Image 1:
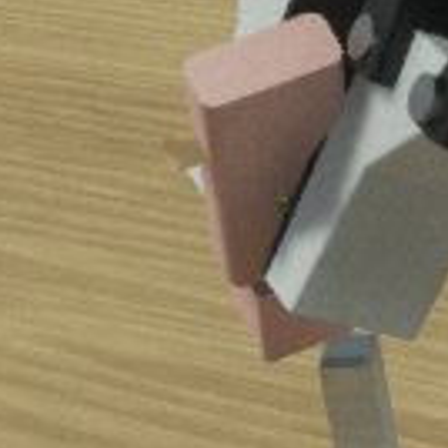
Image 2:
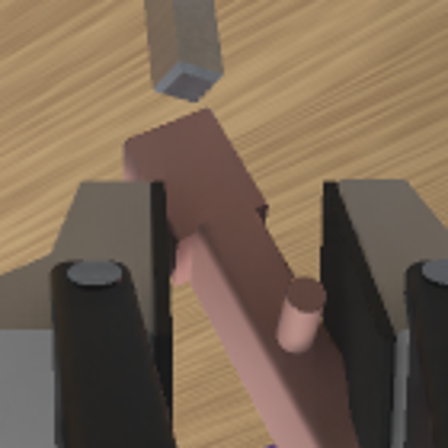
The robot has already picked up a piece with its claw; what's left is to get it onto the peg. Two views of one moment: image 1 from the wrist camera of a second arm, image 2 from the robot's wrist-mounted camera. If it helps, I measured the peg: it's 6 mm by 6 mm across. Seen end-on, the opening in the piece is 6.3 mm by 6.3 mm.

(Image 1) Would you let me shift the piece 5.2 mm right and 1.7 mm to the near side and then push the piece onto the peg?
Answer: No. Tilt the piece's rear end 2.7° left and 21.5° to the far side, pivoting on its leading end. Twist it 30.0° clockwise, as seen from its rear end. Then make that move, and slide it straight on.
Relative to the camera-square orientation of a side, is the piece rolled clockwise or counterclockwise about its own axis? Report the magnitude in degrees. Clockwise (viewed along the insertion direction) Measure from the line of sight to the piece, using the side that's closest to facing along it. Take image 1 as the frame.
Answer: 16.9° counterclockwise
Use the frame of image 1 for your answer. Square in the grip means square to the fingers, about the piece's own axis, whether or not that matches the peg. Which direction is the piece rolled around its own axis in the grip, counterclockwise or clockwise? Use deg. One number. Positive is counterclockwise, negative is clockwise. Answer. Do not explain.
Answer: -0.9
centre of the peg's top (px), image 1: (347, 344)
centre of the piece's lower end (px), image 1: (292, 311)
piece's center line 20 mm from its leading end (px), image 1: (280, 206)
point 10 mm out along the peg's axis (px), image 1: (333, 271)
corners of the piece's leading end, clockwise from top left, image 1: (230, 291), (318, 257), (356, 331), (266, 366)
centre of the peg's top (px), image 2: (188, 88)
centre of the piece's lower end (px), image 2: (165, 147)
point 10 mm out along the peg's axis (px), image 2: (197, 163)
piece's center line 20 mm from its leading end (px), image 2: (250, 298)
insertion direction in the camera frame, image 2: [-0.06, -0.74, 0.67]
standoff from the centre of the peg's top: 4.7 mm
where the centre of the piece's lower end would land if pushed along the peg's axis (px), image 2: (162, 113)
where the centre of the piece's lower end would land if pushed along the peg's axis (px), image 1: (299, 344)
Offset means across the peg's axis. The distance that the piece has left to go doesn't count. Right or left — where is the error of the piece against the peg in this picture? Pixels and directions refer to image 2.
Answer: Left
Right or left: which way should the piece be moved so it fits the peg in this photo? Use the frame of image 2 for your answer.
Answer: right
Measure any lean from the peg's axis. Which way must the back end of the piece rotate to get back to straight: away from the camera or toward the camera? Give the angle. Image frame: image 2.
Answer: Toward the camera, 4.6°
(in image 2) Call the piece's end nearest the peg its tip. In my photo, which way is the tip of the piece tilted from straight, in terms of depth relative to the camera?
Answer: Toward the camera
